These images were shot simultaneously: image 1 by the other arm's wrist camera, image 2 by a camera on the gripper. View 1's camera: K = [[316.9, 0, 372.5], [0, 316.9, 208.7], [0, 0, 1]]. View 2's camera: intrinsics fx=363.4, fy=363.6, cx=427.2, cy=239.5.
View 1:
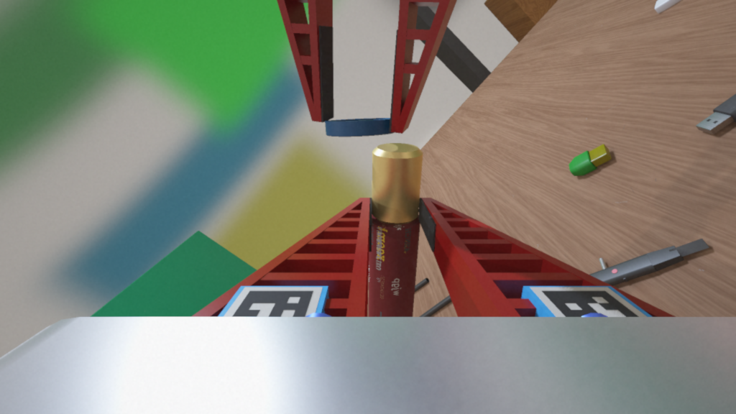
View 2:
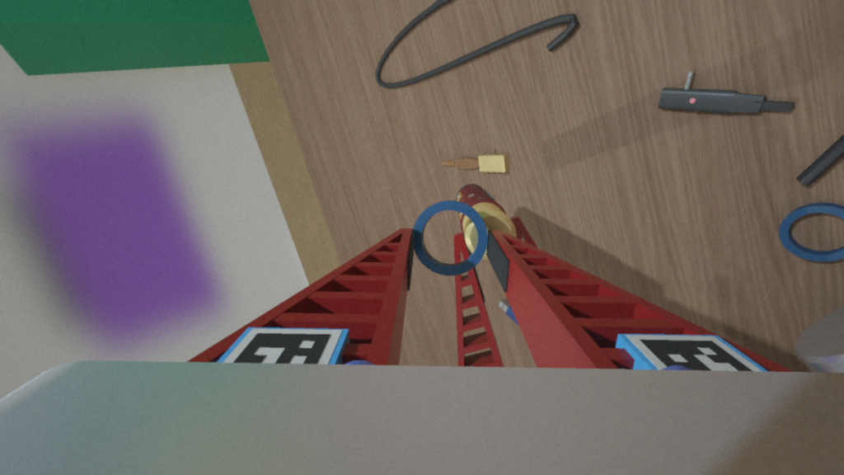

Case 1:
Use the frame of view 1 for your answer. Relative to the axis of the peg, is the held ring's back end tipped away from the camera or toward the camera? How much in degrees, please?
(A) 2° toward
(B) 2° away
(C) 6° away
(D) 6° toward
C
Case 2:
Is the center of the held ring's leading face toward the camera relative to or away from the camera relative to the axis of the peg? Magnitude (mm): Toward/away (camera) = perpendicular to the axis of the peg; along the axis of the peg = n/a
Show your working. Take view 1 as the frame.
View 1: leading end at [360, 133], peg at [397, 147]
View 2: leading end at [450, 236], peg at [491, 236]
Let g be the gap along the axis, d the offset away from view 1's camera, and s the offset to the right in view 1
s ≈ -16.2 mm
In view 1 it looks 5.4 mm out along the axis: 0.98 g + 0.22 d + 0.01 s = 5.4
In view 2 it looks -7.5 mm out along the axis: 0.24 g - 0.95 d + 0.2 s = -7.5
Solving: g = 4.4 mm, d = 5.6 mm
So: 5.6 mm away
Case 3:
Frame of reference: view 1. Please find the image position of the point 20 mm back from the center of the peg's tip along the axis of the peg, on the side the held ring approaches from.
[400, 97]
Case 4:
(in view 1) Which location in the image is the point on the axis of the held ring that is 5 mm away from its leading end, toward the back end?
[360, 121]
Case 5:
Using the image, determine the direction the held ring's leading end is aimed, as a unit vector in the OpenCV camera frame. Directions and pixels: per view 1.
[0.04, 0.95, 0.30]
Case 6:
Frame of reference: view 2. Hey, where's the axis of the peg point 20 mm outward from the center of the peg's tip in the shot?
[497, 248]
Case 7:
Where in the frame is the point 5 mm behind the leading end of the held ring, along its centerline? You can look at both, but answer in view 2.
[449, 238]
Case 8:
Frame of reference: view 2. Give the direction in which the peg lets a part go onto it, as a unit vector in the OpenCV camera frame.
[0.06, -0.22, 0.97]
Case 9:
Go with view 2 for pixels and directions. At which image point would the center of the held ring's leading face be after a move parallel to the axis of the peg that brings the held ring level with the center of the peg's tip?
[450, 234]
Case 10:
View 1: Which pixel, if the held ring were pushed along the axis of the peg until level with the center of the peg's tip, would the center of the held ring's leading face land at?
[360, 143]
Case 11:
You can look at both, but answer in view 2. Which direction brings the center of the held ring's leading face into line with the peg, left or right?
Right
